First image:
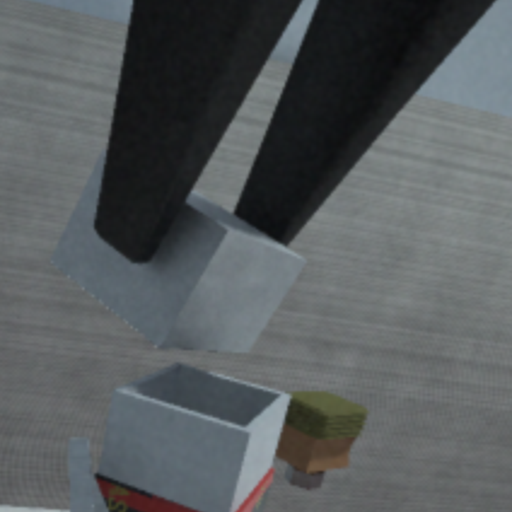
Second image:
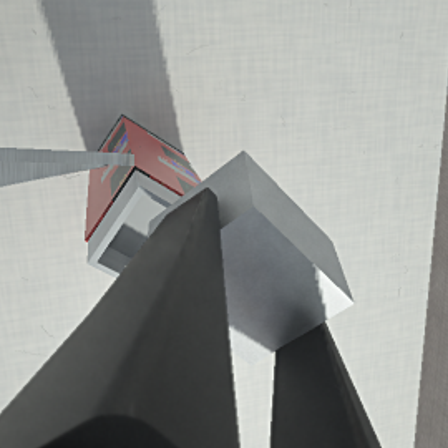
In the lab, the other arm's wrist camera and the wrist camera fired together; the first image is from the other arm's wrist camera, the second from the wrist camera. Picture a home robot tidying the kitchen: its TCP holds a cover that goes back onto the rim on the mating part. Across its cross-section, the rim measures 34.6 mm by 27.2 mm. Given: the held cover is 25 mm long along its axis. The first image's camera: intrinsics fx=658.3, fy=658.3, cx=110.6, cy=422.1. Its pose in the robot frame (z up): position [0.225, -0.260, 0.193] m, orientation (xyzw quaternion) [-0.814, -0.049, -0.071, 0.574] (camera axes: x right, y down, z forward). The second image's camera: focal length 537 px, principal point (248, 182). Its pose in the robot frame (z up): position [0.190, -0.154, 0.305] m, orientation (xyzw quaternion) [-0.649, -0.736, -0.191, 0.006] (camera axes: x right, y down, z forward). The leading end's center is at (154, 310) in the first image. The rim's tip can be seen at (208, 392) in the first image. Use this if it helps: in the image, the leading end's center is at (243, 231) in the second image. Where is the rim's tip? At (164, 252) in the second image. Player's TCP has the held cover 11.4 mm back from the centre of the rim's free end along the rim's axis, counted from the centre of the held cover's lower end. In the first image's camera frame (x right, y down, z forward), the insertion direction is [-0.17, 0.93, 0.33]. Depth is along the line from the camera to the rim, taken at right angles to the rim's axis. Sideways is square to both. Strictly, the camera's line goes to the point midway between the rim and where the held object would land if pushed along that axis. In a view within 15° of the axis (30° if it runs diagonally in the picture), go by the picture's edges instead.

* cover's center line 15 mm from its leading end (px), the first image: (188, 250)
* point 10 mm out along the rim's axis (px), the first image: (219, 345)
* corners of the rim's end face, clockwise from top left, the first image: (113, 389), (177, 362), (291, 394), (250, 433)
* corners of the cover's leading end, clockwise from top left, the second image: (149, 220), (243, 149), (332, 240), (243, 298)
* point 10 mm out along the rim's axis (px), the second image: (168, 267)
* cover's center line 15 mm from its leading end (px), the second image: (248, 267)
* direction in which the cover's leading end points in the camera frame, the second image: [-0.09, -0.54, 0.84]
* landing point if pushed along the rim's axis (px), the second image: (234, 217)
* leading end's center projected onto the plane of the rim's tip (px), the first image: (144, 359)

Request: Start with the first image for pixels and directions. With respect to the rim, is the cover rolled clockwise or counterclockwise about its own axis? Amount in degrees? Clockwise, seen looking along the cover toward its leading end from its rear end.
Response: 12° clockwise

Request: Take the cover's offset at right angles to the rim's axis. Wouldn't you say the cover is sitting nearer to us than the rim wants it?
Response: No

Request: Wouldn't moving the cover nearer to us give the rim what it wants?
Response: Yes

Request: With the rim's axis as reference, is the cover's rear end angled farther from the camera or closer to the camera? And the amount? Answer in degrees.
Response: 4° closer

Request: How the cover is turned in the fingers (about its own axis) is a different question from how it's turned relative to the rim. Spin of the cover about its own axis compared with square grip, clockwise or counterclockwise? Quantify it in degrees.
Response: 2° counterclockwise

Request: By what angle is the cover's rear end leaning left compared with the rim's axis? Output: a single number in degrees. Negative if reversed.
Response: -18

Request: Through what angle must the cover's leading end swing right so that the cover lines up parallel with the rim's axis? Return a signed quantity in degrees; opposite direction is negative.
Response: +18

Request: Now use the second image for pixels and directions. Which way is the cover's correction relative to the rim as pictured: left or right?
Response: Left

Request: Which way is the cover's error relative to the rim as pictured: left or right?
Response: Right
